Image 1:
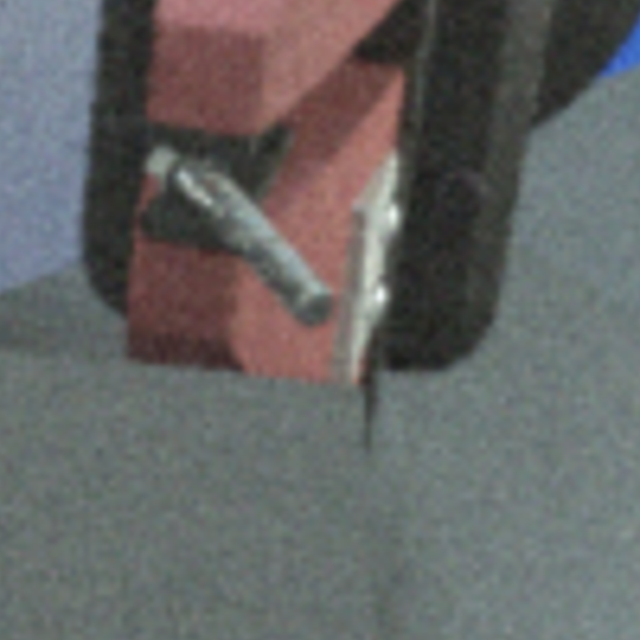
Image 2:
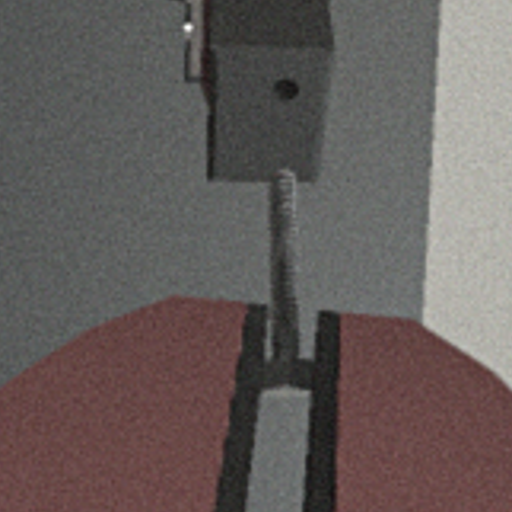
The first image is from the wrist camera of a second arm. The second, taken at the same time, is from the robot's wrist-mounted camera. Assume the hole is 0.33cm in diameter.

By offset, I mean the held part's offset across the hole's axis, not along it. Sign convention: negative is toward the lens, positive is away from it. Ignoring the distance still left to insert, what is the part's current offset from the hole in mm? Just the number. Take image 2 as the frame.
-4.0
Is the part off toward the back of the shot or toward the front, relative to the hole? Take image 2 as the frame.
Toward the front
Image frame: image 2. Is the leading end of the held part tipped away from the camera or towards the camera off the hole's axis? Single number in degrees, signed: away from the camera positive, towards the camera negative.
-27
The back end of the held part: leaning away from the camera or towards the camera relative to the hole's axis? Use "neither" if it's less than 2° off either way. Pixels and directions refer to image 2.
Away
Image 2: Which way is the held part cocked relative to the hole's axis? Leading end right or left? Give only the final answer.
Right
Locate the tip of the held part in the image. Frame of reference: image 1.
(316, 310)
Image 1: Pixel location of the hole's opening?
(254, 446)
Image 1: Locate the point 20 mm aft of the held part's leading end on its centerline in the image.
(187, 165)
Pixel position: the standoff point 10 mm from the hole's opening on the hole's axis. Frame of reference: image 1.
(257, 352)
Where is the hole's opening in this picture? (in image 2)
(285, 90)
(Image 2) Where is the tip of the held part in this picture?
(280, 175)
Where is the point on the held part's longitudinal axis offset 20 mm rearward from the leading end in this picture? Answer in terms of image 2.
(286, 377)
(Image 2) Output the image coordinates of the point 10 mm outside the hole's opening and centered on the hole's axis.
(289, 147)
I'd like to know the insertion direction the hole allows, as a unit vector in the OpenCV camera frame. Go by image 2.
[-0.05, -0.65, 0.76]
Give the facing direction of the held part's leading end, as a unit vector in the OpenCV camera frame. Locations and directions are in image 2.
[-0.03, -0.92, 0.38]
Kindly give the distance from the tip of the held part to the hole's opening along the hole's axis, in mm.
18.5 mm
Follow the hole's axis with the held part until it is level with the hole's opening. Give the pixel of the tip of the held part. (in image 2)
(274, 63)
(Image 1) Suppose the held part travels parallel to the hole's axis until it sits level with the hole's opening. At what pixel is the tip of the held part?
(319, 476)
